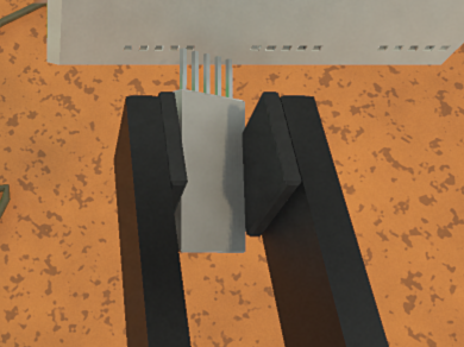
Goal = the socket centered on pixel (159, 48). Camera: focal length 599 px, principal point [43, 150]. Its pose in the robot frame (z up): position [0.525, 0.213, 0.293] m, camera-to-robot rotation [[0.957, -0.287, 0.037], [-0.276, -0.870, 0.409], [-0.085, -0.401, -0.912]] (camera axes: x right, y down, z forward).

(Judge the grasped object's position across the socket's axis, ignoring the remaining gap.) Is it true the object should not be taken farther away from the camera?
Yes

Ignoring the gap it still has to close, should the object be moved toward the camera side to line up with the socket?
Yes

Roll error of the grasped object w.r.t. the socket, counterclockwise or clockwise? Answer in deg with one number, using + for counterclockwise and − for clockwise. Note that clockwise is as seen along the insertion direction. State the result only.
-30

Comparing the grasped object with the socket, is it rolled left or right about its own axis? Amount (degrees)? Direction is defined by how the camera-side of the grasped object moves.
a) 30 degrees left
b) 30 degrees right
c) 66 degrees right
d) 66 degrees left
b

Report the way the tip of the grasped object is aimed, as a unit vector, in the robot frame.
[0.32, 0.90, 0.28]

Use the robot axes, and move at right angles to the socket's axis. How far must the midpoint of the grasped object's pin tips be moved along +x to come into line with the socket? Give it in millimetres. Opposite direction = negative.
-7.4

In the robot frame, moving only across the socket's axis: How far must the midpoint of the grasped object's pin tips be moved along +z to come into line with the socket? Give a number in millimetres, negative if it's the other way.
+0.9

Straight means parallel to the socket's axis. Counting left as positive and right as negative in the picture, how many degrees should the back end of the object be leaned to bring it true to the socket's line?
-7°

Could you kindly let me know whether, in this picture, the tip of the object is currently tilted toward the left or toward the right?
The tip is tilted toward the right.

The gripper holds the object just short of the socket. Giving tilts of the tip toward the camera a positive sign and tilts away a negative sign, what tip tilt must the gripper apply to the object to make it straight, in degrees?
-18°

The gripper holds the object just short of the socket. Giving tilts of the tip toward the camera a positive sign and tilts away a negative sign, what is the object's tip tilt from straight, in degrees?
+18°

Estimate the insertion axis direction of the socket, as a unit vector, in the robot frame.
[0.27, 0.96, -0.05]

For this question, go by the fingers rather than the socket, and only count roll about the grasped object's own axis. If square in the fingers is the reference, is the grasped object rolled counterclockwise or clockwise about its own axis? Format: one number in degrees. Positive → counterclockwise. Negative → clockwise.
-29

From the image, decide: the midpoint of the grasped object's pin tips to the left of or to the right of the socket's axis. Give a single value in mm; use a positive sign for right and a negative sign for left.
+7.4

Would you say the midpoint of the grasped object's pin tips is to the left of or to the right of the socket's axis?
right
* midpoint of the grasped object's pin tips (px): [206, 54]
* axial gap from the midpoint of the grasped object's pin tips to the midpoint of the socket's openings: 1.0 mm
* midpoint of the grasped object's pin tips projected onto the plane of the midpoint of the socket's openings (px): [205, 49]
